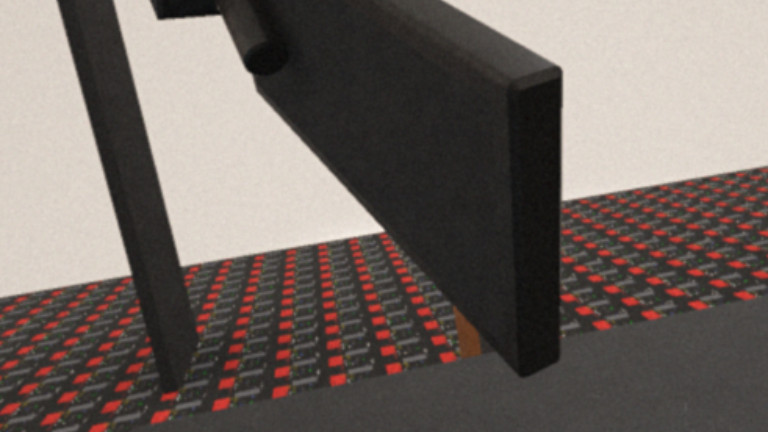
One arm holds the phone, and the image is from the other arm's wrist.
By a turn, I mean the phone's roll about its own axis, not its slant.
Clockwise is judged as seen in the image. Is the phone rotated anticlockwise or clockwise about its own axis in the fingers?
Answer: Anticlockwise
